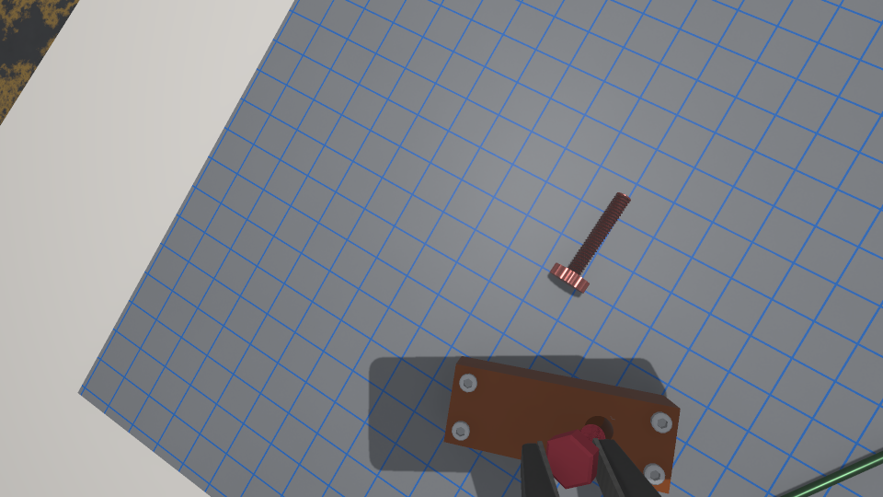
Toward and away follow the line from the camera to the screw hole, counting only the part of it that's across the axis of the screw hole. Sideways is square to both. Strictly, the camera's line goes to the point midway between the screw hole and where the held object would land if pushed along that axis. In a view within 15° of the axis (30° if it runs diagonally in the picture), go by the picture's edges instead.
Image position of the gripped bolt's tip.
[593, 436]

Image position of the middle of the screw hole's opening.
[598, 430]

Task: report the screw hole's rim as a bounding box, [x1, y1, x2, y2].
[584, 415, 613, 444]

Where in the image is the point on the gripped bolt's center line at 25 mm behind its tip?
[572, 457]

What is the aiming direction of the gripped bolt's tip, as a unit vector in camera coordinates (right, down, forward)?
[0.52, 0.12, 0.84]

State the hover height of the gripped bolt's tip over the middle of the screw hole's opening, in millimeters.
7.2 mm

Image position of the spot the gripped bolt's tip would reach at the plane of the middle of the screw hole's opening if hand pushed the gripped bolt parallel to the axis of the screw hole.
[589, 429]

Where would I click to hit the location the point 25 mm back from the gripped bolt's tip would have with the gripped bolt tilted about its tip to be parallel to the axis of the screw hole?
[609, 469]

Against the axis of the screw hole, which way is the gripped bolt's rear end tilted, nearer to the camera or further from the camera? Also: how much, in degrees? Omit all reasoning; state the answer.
Nearer, 14°

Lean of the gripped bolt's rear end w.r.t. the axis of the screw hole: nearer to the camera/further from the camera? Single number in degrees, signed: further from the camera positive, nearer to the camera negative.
-14

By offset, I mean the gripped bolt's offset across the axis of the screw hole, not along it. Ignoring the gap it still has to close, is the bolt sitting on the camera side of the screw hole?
Yes

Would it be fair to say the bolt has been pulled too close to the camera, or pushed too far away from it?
pulled

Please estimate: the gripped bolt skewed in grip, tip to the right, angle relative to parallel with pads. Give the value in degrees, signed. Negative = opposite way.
33

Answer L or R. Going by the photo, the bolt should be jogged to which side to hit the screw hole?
R

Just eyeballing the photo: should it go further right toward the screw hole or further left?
It should go further right.

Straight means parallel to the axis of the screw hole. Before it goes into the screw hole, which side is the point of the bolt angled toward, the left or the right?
It's angled toward the right.

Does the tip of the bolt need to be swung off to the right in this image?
No.
